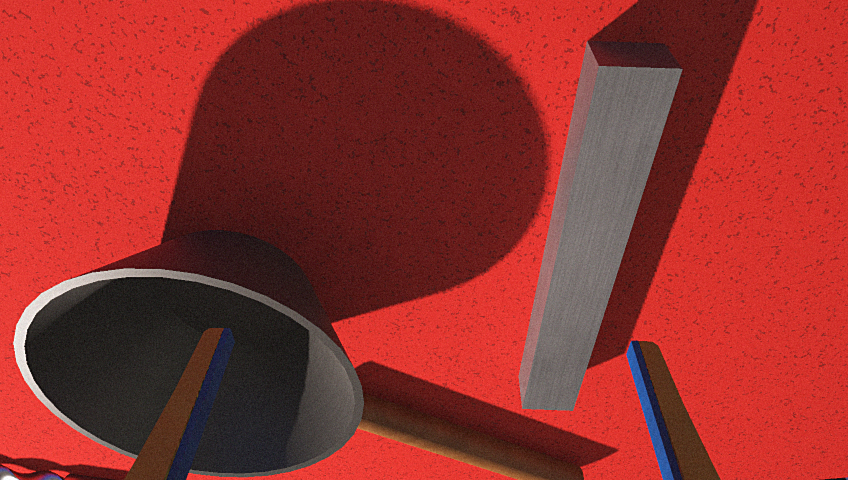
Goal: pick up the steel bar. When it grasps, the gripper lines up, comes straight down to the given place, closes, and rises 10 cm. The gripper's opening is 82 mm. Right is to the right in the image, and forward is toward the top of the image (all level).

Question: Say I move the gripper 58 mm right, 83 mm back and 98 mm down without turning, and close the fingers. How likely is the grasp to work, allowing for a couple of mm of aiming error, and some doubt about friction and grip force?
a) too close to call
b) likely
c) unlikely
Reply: b

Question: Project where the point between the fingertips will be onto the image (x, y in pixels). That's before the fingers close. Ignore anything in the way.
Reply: (571, 293)
